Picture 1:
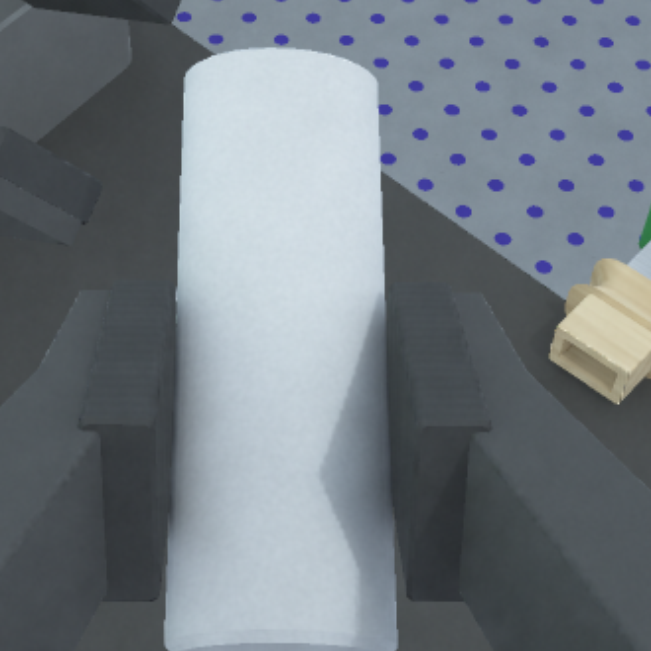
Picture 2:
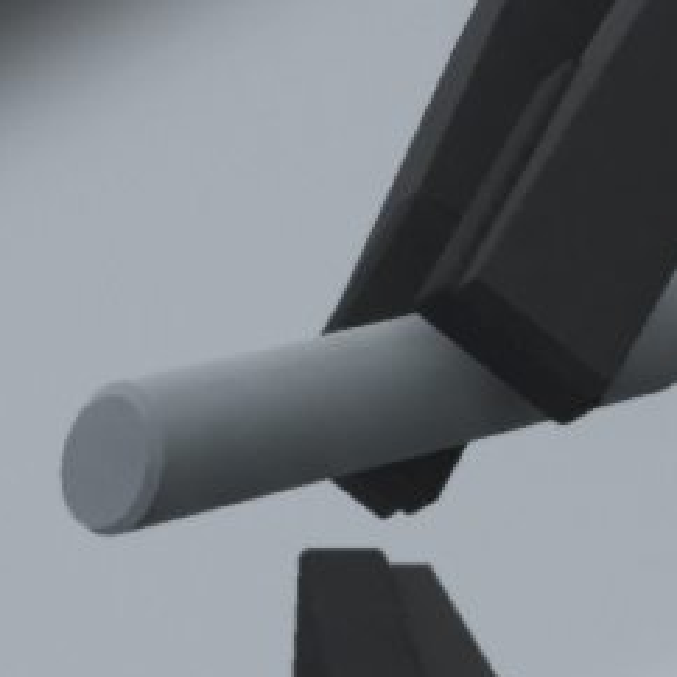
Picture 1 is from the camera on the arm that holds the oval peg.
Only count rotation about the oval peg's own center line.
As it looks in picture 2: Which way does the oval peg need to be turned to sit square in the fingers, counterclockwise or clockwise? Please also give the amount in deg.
3° clockwise
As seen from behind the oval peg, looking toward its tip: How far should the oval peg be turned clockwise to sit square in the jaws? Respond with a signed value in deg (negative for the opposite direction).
-3
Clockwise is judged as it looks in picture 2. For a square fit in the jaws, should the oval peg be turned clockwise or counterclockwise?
clockwise
